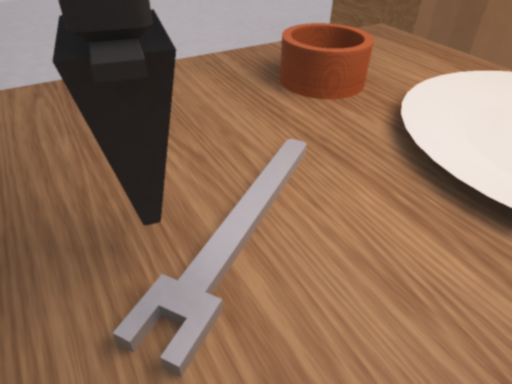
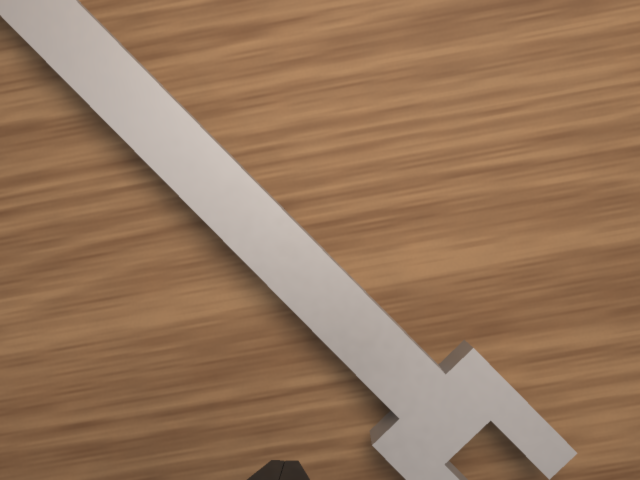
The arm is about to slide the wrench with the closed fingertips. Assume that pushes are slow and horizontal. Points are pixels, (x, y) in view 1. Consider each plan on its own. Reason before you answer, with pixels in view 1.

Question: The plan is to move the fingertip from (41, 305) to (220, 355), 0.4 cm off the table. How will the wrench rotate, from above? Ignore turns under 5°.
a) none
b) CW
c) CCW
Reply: Center of mass: (237, 229)
Looking along the push, its line passes 7.9 cm right of the center of mass.
Pushing on the right turns it counterclockwise.
Answer: c

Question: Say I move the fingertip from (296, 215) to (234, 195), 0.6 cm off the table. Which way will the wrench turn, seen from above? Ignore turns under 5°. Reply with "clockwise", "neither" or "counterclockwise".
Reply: Center of mass: (237, 229)
Looking along the push, its line passes 2.7 cm right of the center of mass.
Pushing on the right turns it counterclockwise.
Answer: counterclockwise

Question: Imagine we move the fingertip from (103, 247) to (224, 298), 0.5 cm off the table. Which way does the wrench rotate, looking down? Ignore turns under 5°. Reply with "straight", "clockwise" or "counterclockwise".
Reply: Center of mass: (237, 229)
Looking along the push, its line passes 4.8 cm right of the center of mass.
Pushing on the right turns it counterclockwise.
Answer: counterclockwise
